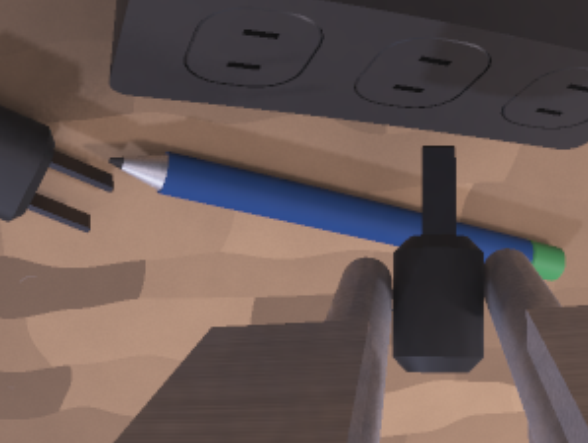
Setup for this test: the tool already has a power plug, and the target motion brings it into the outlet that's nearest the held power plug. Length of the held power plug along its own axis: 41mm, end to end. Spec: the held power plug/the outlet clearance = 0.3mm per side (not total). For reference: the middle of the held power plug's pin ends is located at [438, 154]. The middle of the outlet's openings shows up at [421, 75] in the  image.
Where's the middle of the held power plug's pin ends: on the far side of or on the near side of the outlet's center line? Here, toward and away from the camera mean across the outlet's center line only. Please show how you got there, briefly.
Tip at [438, 154], outlet at [421, 75]
Gap along the axis ≈ 19.3 mm
Pushed straight in, it lands at [430, 66]
Its miss has a component of 8.0 px to the near side
Scale that way ≈ 2.31 px/mm
Offset = 8.0 / 2.31 = 3.5 mm
So: near side
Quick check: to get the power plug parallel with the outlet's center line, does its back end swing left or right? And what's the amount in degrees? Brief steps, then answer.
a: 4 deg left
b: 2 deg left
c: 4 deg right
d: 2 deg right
Tip at [438, 154]
30 mm back along its center line: [438, 311]
If it were straight, that would be at [449, 308]
The difference has a component of 11.5 px left
At about 5.42 px/mm, that's 11.5 / 5.42 = 2.1 mm
Its back end leans asin(2.1 / 30) = 4° that way, so its tip points right
So: c
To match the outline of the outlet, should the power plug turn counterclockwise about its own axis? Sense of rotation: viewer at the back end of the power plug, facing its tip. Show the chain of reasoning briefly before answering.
Across its tip, its midline runs from [421, 155] to [454, 154]
Matched to the outlet, that would run from [423, 153] to [452, 156]
So it's rolled about 26° counterclockwise
So: no
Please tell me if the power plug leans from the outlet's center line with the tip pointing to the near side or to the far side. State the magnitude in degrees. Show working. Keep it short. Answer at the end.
If it were straight, the power plug would be seen about 68° from end-on
It's seen about 75° from end-on
Its back end leans 75 - 68 = 7° to the far side, so its tip points to the near side
So: near side, 7 deg
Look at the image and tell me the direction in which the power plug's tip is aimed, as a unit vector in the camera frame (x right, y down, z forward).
[0.02, -0.99, 0.14]
